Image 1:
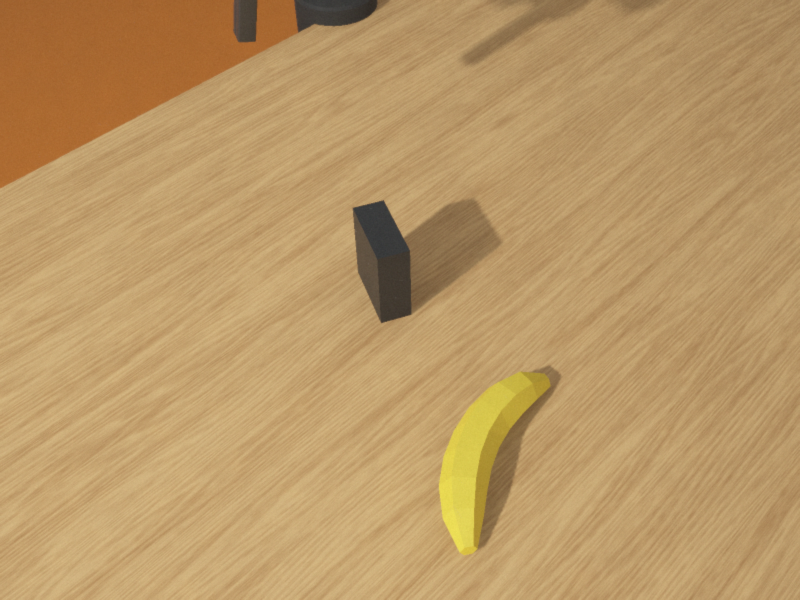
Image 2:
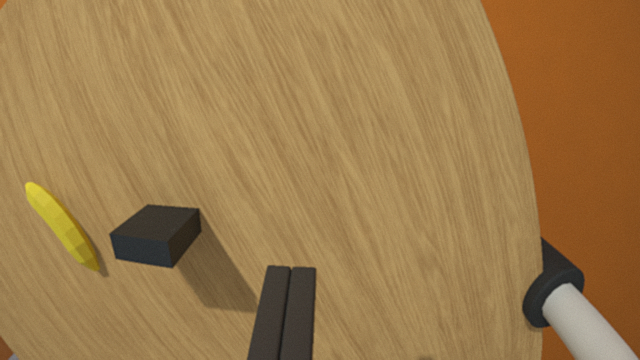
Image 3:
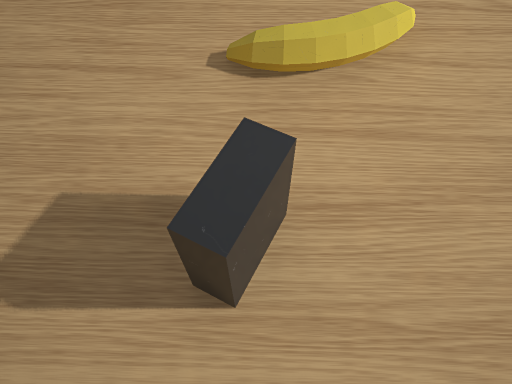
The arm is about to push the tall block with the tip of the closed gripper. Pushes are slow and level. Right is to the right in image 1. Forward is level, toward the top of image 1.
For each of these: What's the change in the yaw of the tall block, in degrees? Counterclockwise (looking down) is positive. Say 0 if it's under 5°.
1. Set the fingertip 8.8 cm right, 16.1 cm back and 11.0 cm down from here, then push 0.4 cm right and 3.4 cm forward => 0
